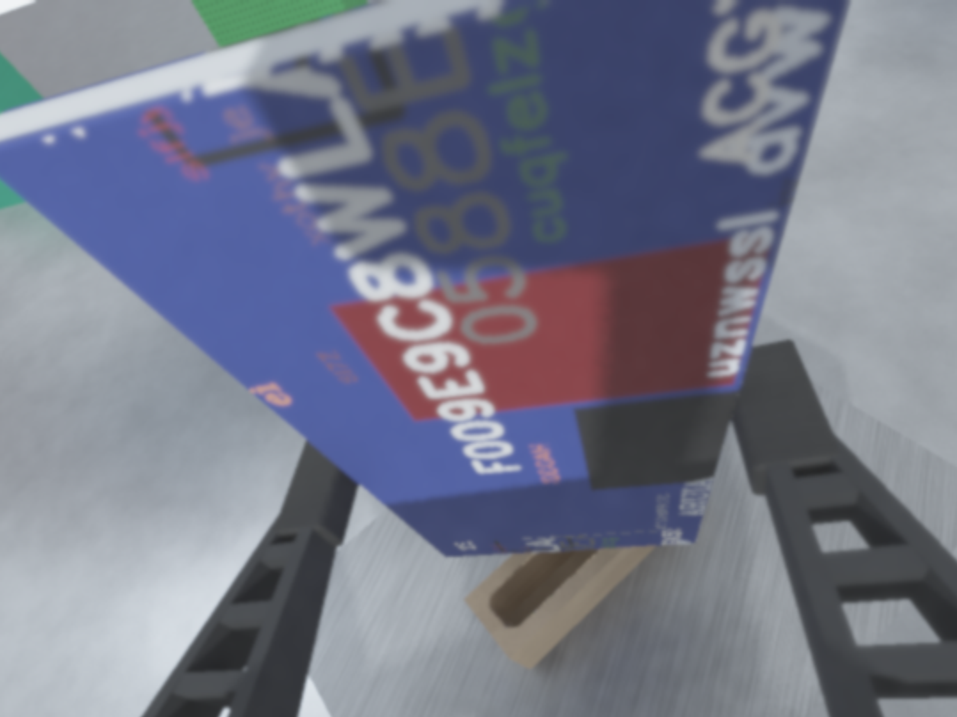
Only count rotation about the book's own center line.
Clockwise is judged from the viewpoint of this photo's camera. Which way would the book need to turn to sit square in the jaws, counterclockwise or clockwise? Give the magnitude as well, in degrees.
1° counterclockwise
